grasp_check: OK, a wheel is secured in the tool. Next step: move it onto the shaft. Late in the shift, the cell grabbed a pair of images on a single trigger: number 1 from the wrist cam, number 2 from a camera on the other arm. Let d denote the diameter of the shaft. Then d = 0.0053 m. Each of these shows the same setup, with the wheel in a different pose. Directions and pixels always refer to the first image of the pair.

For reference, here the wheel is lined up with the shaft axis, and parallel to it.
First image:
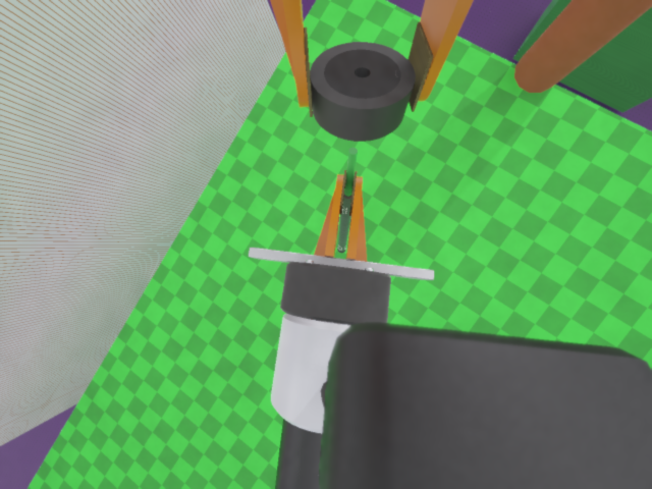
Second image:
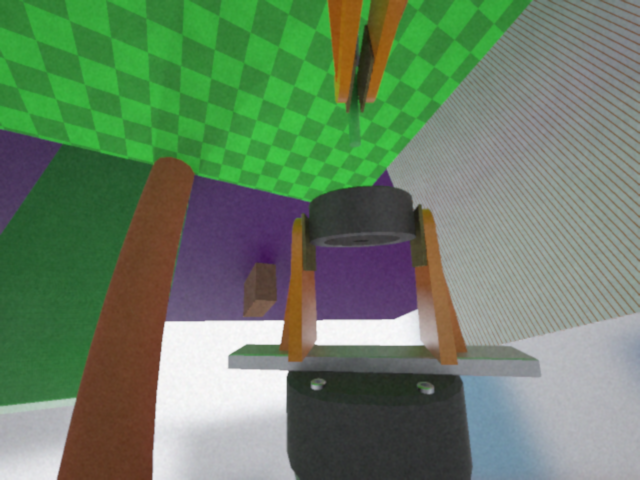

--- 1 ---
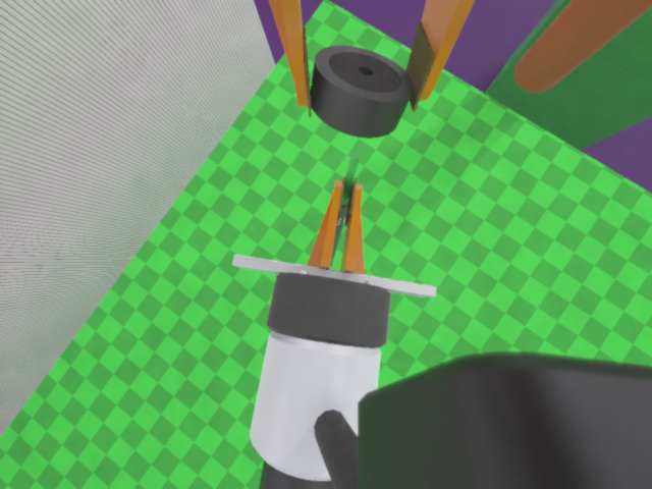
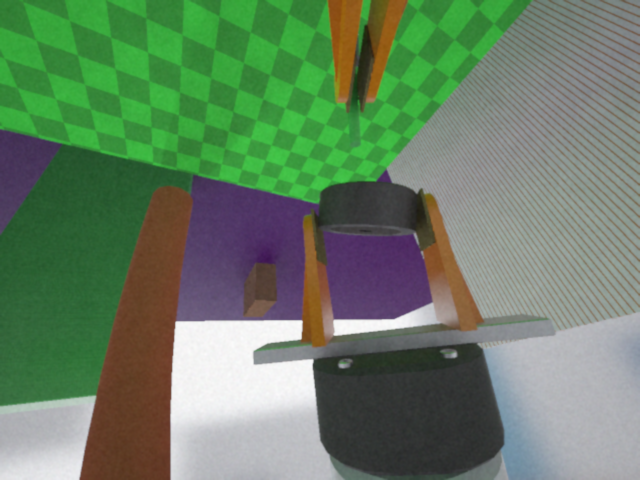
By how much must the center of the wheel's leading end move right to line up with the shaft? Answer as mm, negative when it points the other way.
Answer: 5.6
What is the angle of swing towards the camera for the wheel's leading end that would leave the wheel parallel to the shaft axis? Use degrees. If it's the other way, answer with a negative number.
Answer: -5
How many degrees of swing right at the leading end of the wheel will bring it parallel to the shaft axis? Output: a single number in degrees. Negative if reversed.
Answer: 5
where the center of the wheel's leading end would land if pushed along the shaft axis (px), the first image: (346, 146)

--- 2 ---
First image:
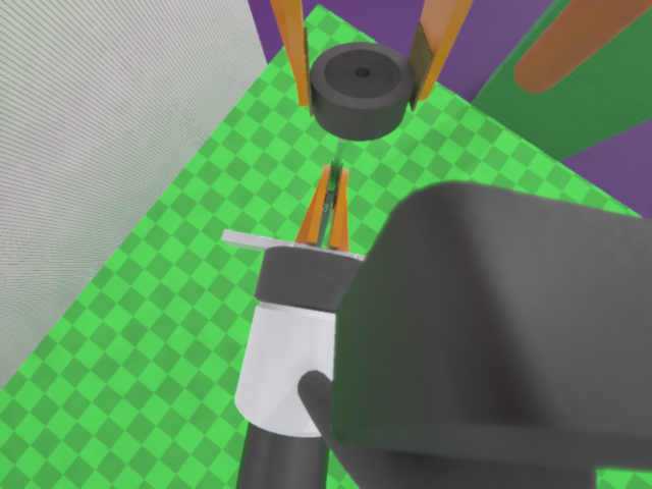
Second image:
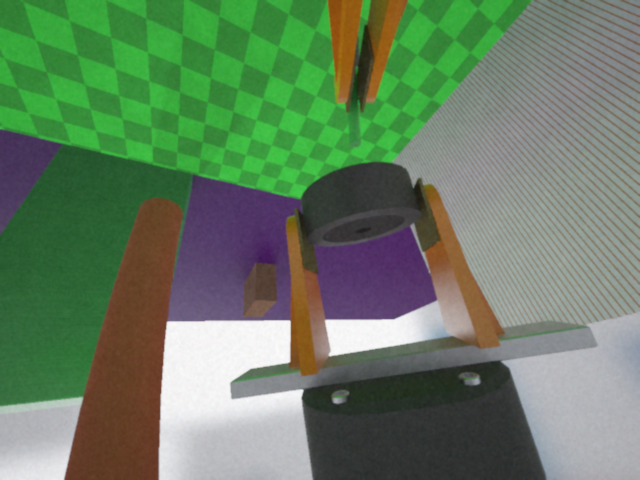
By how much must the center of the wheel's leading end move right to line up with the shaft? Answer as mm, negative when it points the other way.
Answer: -4.0
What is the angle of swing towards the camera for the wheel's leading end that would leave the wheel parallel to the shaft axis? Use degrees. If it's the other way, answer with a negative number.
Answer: 7
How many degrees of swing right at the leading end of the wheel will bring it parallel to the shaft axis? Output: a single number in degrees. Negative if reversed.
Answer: -8
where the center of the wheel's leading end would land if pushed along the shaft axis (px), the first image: (347, 149)
